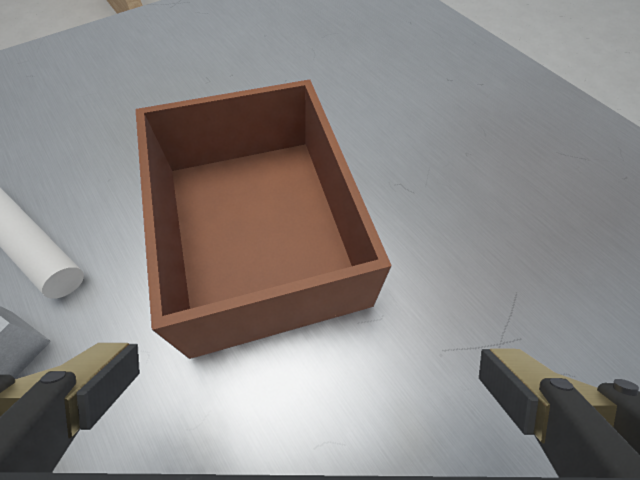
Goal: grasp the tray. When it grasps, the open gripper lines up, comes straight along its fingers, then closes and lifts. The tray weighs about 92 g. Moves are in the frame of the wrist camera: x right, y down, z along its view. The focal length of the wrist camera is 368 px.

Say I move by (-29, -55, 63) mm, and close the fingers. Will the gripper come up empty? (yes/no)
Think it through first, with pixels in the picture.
Open fingertips: (144, 196) and (360, 201)
Their height above the table: 36 mm
Way in: a finger hits the tray at (369, 214).
Answer: yes

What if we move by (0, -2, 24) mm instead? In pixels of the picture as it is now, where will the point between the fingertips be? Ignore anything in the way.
(312, 332)

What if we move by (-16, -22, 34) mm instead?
(272, 274)
